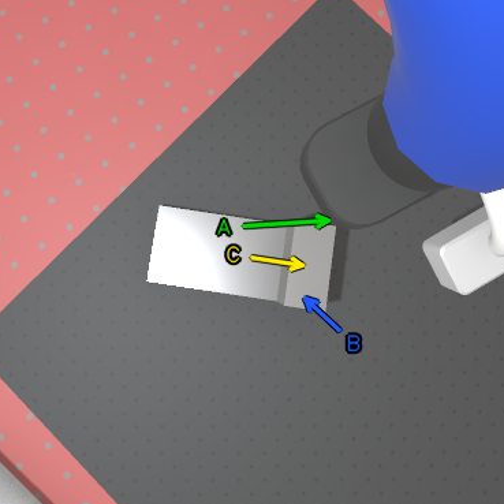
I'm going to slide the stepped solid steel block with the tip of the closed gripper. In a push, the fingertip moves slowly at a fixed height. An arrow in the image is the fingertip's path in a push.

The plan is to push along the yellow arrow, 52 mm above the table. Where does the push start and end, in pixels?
From (252, 257) to (302, 265)

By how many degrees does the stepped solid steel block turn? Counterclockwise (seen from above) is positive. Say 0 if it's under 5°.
0
